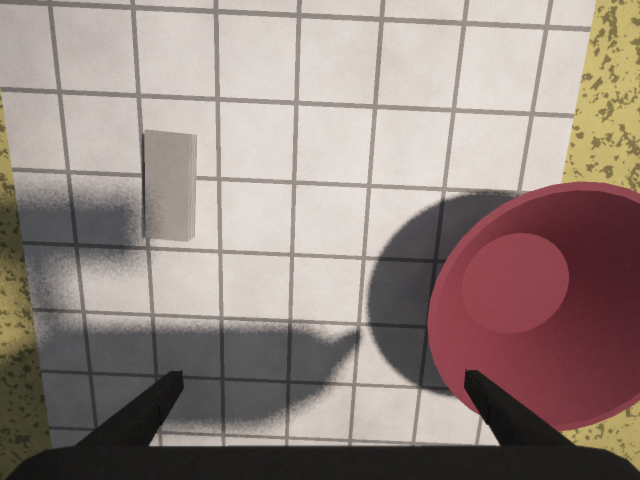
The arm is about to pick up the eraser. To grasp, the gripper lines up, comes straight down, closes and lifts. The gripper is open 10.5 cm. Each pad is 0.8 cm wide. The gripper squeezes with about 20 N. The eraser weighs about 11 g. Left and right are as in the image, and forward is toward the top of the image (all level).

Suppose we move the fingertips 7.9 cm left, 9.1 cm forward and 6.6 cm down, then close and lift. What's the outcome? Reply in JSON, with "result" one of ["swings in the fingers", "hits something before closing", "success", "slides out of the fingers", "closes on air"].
{"result": "success"}

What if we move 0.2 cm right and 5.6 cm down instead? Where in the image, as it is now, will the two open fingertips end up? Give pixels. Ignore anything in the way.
(226, 315) and (427, 314)

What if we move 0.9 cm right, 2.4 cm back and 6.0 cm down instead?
(242, 352) and (435, 351)

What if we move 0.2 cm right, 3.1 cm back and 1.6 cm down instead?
(207, 420) and (449, 420)

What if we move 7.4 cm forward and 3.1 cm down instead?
(195, 173) and (452, 171)

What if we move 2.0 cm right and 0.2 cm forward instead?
(235, 373) and (518, 372)

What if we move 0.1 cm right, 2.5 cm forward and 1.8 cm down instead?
(196, 298) and (455, 297)

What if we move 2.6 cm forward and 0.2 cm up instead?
(174, 316) and (473, 315)
